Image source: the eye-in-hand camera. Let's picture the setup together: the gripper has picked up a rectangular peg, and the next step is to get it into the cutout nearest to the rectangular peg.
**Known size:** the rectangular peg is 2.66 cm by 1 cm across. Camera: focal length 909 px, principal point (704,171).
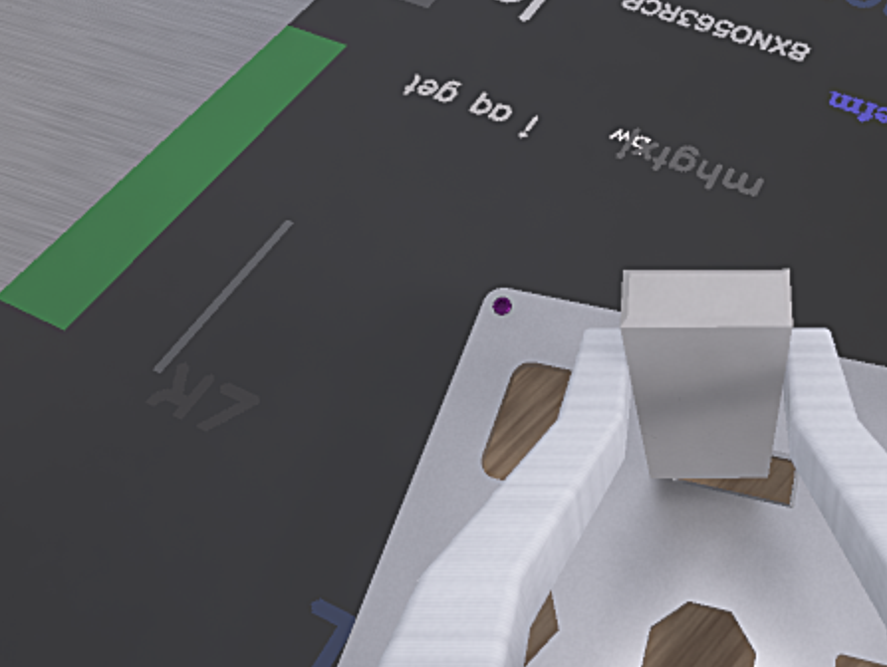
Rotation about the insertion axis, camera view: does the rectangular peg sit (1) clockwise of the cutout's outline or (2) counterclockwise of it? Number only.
2

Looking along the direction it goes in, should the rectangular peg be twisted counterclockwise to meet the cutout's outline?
No.

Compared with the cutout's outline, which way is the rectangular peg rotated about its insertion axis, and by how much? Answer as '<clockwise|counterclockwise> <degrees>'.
counterclockwise 13

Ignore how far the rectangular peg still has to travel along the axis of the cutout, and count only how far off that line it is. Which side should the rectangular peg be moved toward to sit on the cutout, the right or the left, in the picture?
right
